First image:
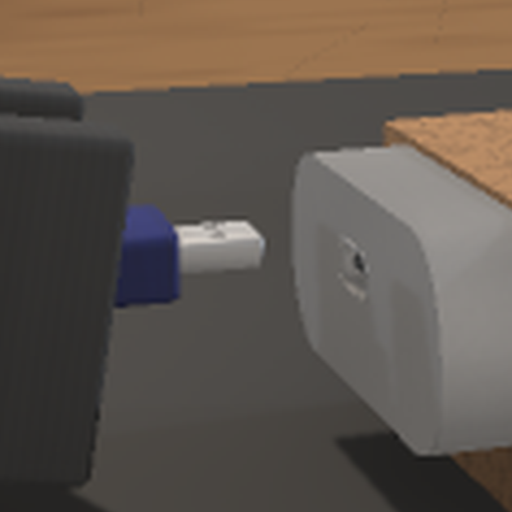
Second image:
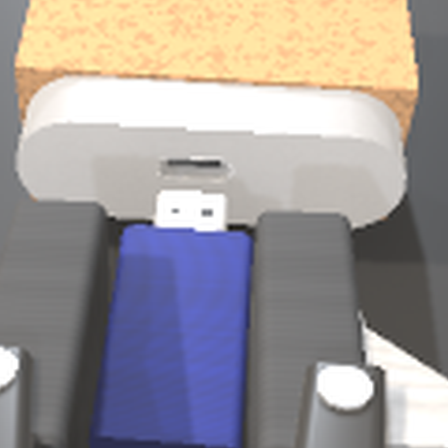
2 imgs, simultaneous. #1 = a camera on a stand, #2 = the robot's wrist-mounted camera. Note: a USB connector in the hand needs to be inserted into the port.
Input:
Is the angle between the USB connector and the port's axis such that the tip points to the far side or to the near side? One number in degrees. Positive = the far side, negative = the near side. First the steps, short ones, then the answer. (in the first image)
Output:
If it were straight, the USB connector would be seen about 79° from end-on
It's seen about 81° from end-on
Its back end leans 81 - 79 = 2° to the far side, so its tip points to the near side
Answer: -2
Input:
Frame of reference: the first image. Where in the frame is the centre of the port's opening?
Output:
(352, 269)
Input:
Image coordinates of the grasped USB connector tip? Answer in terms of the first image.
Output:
(255, 242)
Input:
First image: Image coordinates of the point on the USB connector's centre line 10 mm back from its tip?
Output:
(129, 255)
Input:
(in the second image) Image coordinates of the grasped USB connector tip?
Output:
(193, 198)
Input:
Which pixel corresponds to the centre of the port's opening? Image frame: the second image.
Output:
(194, 169)
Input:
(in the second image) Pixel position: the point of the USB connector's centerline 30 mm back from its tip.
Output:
(169, 413)
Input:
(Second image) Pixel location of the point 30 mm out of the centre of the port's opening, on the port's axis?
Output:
(181, 364)
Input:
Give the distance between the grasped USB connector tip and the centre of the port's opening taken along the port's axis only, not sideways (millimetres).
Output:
8.0 mm
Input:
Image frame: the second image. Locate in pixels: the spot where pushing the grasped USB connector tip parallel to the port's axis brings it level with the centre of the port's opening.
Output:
(196, 152)
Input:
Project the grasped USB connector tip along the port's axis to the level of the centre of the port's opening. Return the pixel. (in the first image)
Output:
(352, 233)
